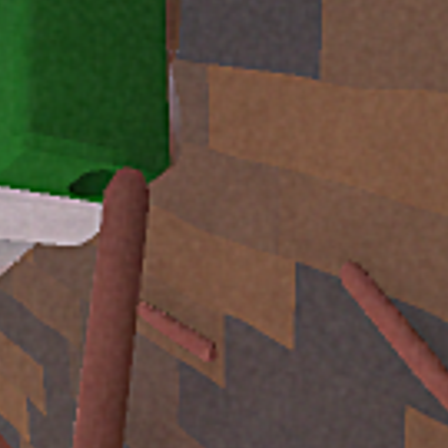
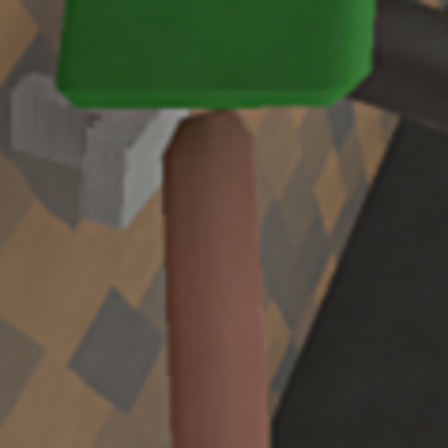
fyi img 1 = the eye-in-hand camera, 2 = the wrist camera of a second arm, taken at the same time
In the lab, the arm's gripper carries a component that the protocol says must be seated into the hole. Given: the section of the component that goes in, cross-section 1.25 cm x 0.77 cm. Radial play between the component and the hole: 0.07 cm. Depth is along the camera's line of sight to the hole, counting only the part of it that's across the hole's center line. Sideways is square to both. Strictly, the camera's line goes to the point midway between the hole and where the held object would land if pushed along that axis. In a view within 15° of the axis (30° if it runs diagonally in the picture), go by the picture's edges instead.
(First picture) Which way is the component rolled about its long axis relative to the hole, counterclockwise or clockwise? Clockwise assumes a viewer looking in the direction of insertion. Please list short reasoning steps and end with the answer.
Across its leading end, its midline runs from (115, 176) to (142, 179)
Matched to the hole, that would run from (117, 174) to (140, 181)
So it's rolled about 22° counterclockwise
So: counterclockwise
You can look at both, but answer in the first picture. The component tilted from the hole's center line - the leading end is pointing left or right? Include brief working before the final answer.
Leading end at (128, 177)
30 mm back along its center line: (109, 343)
If it were straight, that would be at (132, 347)
The difference has a component of 22.6 px left
At about 6.13 px/mm, that's 22.6 / 6.13 = 3.7 mm
Its rear end leans asin(3.7 / 30) = 7° that way, so its leading end points right
So: right
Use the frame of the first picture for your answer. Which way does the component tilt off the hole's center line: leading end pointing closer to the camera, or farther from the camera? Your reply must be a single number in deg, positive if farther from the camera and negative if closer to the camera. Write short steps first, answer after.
If it were straight, the component would be seen about 68° from end-on
It's seen about 64° from end-on
Its rear end leans 68 - 64 = 4° closer to the camera, so its leading end points farther from the camera
So: +4
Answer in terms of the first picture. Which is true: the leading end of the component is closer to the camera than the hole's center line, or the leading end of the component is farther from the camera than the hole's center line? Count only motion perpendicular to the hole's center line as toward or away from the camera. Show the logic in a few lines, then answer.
The first picture: leading end at (128, 177), hole at (97, 184)
The second picture: leading end at (207, 113), hole at (178, 98)
Let g be the gap along the axis, d the offset away from the first picture's camera, and s the offset to the right in the first picture
s ≈ 5.5 mm
In the first picture it looks -1.1 mm out along the axis: 0.93 g + 0.38 d - 0.01 s = -1.1
In the second picture it looks 3.4 mm across the axis (right is positive): -0.68 d - 0.73 s = 3.4
Solving: g = 3.3 mm, d = -10.9 mm
So: closer
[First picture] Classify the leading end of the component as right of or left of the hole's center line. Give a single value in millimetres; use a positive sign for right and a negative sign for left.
+5.5
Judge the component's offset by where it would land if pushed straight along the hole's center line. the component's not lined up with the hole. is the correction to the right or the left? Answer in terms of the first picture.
to the left
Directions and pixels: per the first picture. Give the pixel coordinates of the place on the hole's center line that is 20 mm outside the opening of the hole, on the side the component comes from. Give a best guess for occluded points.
(98, 288)
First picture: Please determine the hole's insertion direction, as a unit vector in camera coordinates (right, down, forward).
[0.00, -0.95, 0.30]
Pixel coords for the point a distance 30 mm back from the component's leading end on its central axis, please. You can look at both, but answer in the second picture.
(218, 372)
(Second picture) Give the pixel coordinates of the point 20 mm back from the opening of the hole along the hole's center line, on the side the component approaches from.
(160, 286)
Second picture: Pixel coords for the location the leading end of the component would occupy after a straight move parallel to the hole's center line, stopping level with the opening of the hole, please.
(210, 85)
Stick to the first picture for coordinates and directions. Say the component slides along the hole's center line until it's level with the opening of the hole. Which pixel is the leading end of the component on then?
(128, 160)
